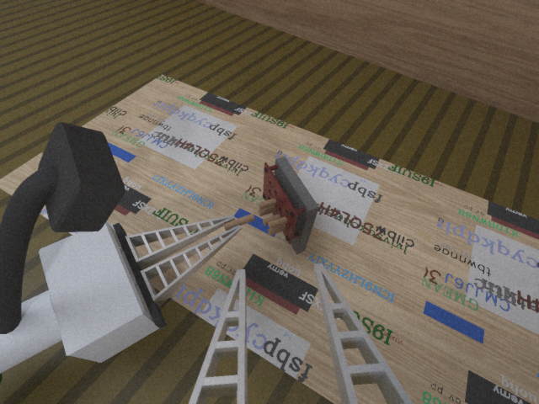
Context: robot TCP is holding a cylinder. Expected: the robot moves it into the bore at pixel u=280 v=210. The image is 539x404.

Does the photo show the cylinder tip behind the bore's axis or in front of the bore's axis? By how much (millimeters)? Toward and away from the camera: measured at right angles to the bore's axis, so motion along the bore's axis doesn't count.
Unclear from this view: probably between 10.0 mm in front and 4.0 mm behind. I'd look again from closer, or from another side.

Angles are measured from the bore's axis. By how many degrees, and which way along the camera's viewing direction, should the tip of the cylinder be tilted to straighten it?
14° away from the camera

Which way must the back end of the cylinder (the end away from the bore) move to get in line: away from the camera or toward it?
Toward it

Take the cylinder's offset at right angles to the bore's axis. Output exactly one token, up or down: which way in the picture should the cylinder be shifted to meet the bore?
down

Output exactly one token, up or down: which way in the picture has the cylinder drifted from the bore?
up

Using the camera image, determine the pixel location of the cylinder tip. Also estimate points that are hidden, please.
x=254, y=216

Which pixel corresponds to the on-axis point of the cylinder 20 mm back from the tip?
x=235, y=223

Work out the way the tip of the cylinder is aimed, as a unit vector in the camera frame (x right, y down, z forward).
[0.94, -0.34, 0.04]

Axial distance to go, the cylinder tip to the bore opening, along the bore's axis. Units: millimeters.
29.5 mm

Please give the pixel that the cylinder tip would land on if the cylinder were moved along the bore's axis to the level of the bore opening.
x=280, y=207

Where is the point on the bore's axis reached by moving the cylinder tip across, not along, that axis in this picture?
x=254, y=219

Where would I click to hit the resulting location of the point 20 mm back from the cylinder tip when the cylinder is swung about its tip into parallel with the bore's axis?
x=235, y=223
